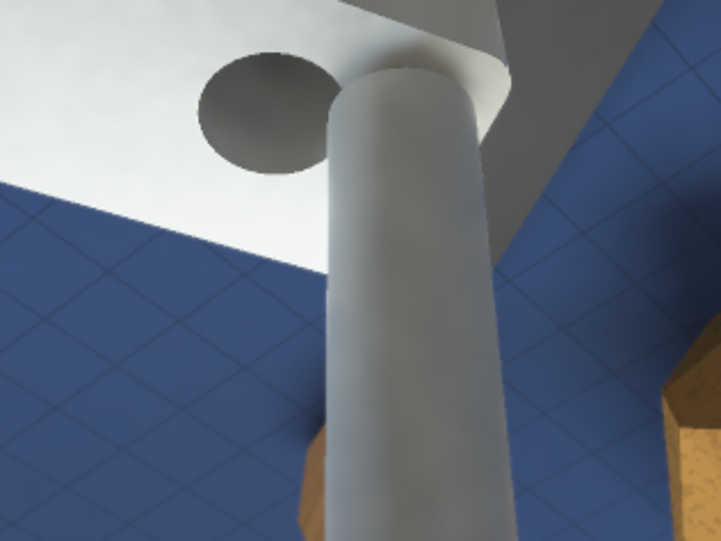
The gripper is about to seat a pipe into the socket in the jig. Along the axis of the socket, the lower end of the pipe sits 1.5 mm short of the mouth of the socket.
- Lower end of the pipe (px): (402, 120)
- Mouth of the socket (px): (273, 115)
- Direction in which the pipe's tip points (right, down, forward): [-0.05, -0.75, 0.66]
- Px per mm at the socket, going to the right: 11.2
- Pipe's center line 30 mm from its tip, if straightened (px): (422, 366)
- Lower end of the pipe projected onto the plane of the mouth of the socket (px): (401, 110)
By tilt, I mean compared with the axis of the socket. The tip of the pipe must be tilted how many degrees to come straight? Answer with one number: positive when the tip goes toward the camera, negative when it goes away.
-11°
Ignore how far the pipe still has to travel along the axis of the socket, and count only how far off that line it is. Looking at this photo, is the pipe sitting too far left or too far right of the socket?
It's sitting too far right.
